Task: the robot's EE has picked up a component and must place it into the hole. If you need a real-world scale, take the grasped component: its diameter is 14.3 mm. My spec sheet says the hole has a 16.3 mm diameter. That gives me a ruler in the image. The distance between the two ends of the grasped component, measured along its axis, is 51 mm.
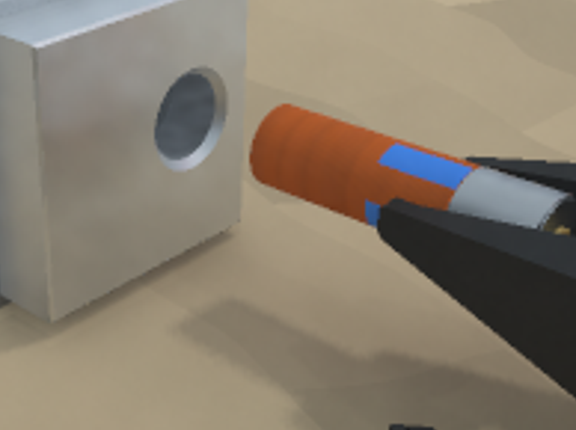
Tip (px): (275, 143)
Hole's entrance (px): (192, 119)
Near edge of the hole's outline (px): (165, 110)
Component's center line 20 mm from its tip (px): (374, 179)
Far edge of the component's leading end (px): (296, 151)
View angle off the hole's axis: 52 degrees
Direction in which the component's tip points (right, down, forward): [-0.68, -0.34, 0.65]
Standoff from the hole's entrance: 17.6 mm
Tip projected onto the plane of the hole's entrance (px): (198, 116)
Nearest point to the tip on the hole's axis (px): (268, 147)
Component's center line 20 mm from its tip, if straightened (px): (374, 179)

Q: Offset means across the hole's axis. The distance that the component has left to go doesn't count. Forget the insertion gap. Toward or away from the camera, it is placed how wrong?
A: Too far away from the camera

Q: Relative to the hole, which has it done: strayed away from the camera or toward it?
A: away

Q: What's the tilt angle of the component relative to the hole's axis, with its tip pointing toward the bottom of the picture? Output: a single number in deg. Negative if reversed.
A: 0

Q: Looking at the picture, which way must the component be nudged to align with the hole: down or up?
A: Down

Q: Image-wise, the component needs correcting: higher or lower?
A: Lower
